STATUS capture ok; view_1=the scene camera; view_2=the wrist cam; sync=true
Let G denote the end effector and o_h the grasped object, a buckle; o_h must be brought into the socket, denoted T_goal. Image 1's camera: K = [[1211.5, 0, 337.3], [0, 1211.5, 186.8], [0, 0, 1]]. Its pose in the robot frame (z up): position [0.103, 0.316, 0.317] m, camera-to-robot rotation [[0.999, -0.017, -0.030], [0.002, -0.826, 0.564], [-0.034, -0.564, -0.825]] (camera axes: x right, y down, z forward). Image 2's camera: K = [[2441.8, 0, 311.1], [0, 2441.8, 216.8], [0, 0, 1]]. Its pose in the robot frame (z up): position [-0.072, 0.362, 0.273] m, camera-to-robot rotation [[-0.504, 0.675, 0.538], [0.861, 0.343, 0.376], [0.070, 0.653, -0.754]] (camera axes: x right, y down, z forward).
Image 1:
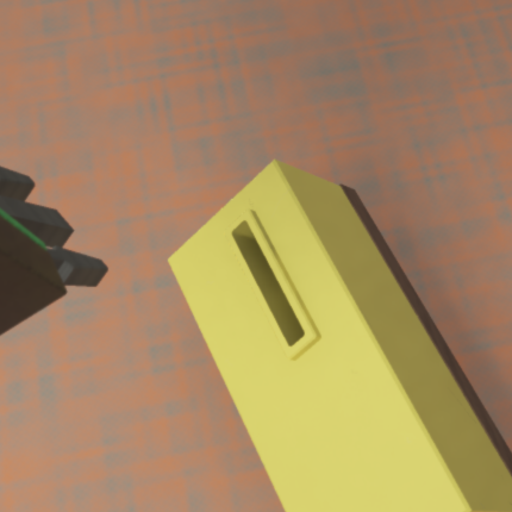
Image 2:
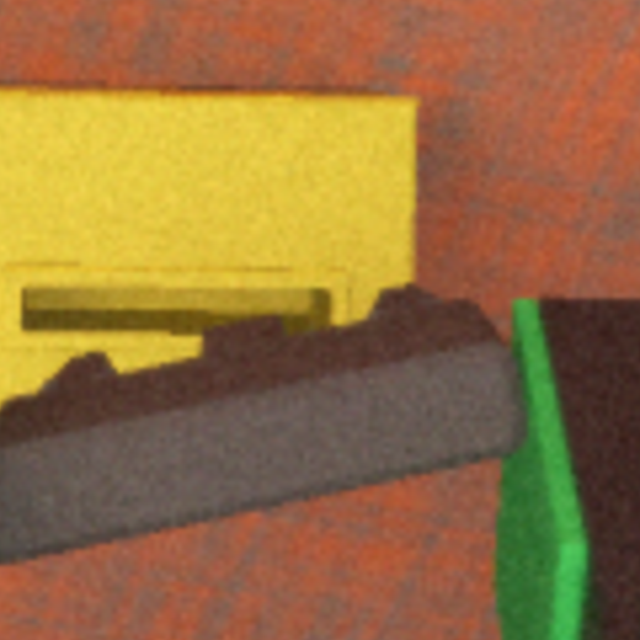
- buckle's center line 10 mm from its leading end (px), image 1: (21, 220)
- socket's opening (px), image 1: (266, 281)
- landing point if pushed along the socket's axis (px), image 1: (250, 281)

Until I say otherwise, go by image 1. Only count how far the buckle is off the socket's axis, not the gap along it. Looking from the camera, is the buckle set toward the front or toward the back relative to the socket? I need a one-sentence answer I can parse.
It is set toward the back.

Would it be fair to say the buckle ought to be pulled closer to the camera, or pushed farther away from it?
pulled
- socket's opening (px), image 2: (177, 310)
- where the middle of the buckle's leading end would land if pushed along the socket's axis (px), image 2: (205, 276)
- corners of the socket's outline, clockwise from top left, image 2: (20, 285), (334, 288), (333, 336), (19, 333)

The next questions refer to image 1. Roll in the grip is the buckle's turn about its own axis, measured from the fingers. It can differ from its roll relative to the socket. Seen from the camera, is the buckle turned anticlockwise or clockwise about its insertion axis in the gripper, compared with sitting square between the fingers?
Anticlockwise

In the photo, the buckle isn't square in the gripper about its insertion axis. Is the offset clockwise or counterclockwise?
Counterclockwise
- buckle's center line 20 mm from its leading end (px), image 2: (246, 389)

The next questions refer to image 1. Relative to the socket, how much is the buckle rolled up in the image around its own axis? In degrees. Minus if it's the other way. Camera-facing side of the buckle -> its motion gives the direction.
+14

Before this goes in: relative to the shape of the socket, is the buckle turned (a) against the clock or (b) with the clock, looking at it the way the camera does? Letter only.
a
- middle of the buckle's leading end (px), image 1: (60, 229)

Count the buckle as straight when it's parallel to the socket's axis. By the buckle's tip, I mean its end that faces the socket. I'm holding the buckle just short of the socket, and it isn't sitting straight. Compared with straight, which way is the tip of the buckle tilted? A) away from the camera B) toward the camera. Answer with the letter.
A

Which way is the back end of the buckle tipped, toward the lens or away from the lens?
Toward the lens
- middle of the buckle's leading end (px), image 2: (247, 346)
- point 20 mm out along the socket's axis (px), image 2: (188, 334)
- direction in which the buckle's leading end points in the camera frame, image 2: [-0.02, -0.11, 0.99]
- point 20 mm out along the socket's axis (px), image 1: (208, 265)

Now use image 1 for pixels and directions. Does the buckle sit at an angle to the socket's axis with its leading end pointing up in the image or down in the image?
up

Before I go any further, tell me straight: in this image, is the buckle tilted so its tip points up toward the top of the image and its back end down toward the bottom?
Yes

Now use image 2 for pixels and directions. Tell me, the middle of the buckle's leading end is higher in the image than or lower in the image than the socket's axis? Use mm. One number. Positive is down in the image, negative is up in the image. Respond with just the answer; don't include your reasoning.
-3.5

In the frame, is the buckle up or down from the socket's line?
It's up from the line in the frame.
